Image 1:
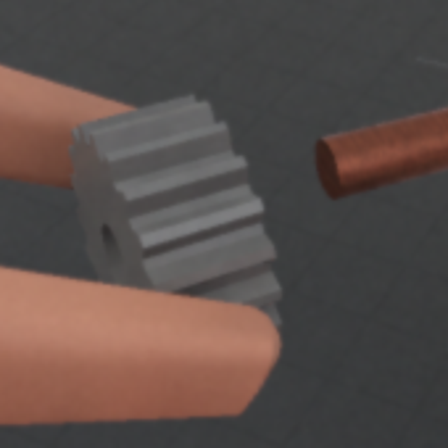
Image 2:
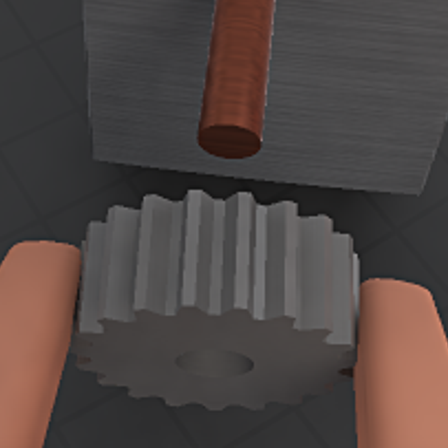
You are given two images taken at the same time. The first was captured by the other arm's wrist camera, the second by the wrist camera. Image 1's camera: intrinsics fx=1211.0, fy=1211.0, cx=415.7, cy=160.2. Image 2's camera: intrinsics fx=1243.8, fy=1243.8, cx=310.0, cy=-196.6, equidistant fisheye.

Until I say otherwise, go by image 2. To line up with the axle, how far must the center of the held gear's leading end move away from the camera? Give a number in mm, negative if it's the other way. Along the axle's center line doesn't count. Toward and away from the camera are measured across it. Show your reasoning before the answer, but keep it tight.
Image 2: leading end at (219, 256), axle at (229, 142)
Image 1: leading end at (224, 224), axle at (327, 169)
Let g be the gap along the axis, d the offset away from image 2's camera, and s the offset to the right in image 2
s ≈ 0.3 mm
In image 2 it looks 10.6 mm out along the axis: 0.85 g + 0.53 d = 10.6
In image 1 it looks 2.7 mm across the axis (down is positive): 0.77 d + 0.64 s = 2.7
Solving: g = 10.4 mm, d = 3.3 mm
Answer: -3.3
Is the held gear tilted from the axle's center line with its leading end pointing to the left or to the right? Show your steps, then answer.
Leading end at (219, 256)
10 mm back along its center line: (214, 357)
If it were straight, that would be at (208, 356)
The difference has a component of 6.3 px to the right
At about 11.6 px/mm, that's 6.3 / 11.6 = 0.5 mm
Its rear end leans asin(0.5 / 10) = 3° that way, so its leading end points to the left
Answer: Left
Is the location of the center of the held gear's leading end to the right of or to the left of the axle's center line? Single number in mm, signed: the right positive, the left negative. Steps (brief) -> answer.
Leading end at (219, 256), axle at (229, 142)
Gap along the axis ≈ 10.5 mm
Pushed straight on, it lands at (230, 160)
Its miss has a component of 2.9 px to the right
Scale that way ≈ 10.61 px/mm
Offset = 2.9 / 10.61 = 0.3 mm
Answer: 0.3
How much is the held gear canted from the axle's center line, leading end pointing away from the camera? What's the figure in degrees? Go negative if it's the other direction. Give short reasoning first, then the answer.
Leading end at (219, 256)
10 mm back along its center line: (214, 357)
If it were straight, that would be at (208, 356)
The difference has a component of 0.4 px further from the camera
At about 4.26 px/mm, that's 0.4 / 4.26 = 0.1 mm
Its rear end leans asin(0.1 / 10) = 1° that way, so its leading end points nearer to the camera
Answer: -1
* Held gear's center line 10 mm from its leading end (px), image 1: (121, 257)
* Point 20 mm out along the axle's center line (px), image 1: (121, 221)
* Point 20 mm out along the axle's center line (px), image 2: (207, 336)
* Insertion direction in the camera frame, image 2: [0.05, -0.67, 0.74]
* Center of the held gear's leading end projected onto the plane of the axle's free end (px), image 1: (327, 197)
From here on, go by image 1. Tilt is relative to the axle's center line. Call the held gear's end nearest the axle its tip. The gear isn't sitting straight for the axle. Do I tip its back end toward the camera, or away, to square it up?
Away
